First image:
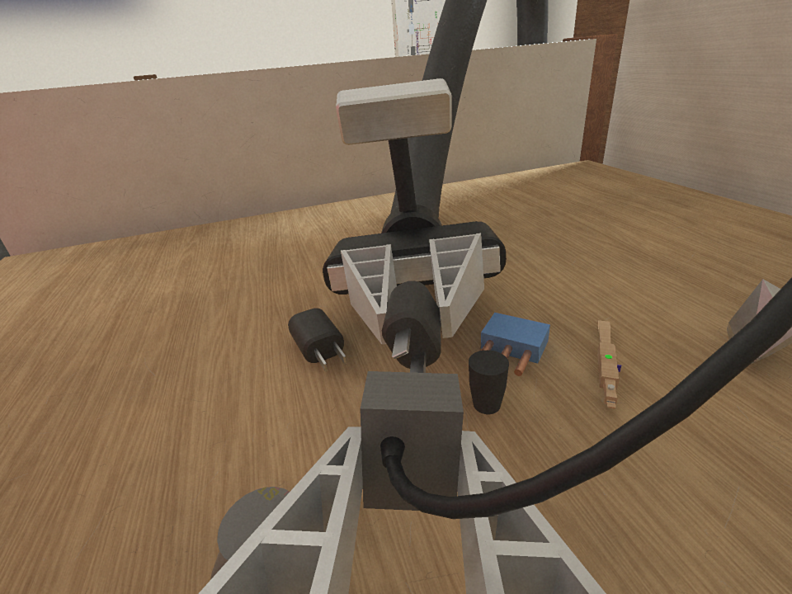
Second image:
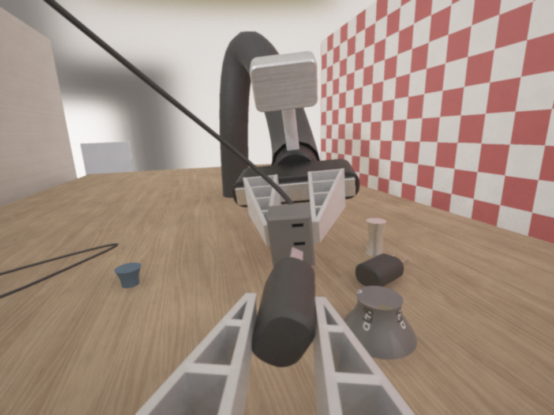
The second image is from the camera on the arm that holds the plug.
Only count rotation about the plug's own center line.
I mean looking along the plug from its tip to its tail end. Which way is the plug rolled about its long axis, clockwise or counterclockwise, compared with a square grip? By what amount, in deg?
Counterclockwise, 23°
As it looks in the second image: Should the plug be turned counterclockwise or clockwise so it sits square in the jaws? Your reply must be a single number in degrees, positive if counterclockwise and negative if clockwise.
+23
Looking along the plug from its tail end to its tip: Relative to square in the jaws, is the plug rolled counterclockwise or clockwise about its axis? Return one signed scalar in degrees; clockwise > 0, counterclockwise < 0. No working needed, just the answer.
+23
